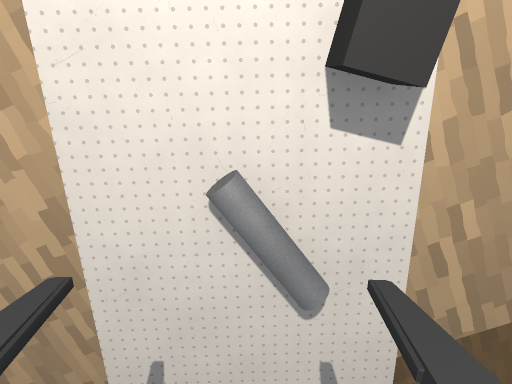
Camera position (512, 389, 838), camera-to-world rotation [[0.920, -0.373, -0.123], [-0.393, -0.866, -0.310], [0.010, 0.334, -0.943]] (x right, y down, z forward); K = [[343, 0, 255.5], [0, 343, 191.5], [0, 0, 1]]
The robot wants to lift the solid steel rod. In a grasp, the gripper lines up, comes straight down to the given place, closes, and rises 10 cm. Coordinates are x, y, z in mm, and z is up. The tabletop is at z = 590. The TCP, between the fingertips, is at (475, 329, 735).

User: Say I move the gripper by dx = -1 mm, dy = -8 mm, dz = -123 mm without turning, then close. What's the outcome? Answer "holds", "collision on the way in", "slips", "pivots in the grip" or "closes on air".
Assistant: slips

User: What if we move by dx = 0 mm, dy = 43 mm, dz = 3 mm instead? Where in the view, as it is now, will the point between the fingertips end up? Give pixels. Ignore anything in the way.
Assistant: (161, 178)

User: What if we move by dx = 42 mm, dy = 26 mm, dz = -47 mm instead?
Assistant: (291, 141)

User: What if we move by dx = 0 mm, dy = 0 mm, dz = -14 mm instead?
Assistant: (224, 261)
